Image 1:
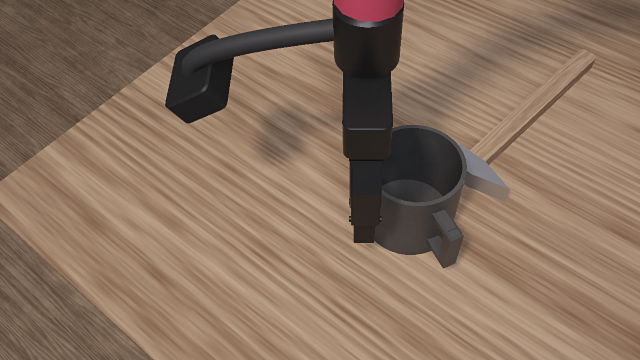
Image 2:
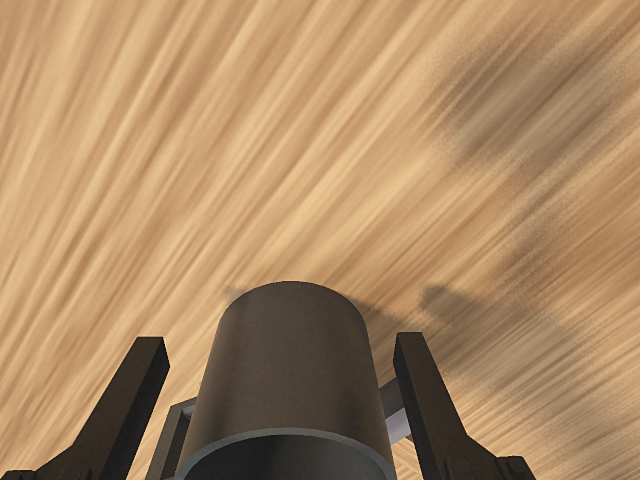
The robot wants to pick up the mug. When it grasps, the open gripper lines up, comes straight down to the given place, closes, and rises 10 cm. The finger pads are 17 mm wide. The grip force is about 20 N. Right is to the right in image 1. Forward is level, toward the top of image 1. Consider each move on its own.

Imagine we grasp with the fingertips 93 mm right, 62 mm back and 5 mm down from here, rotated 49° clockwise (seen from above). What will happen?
The fingers miss it, and close on air.

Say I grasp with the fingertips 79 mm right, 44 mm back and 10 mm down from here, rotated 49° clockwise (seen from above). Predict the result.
It's held firmly, and lifts cleanly.

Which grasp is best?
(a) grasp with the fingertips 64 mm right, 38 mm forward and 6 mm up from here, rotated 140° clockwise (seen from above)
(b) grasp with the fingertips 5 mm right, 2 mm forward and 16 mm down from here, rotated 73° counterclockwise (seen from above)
(b)

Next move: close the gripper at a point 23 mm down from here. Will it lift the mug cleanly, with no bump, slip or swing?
No

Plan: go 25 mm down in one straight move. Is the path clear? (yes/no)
yes

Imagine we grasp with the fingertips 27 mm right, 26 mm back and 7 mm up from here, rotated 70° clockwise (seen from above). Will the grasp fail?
Yes.

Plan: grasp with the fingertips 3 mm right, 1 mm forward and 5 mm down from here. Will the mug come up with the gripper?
No

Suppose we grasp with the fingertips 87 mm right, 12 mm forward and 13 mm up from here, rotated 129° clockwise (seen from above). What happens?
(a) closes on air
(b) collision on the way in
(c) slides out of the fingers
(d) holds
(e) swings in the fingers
b

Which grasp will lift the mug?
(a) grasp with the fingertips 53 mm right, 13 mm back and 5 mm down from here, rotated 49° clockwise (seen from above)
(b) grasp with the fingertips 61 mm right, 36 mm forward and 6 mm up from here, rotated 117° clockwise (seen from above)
(a)
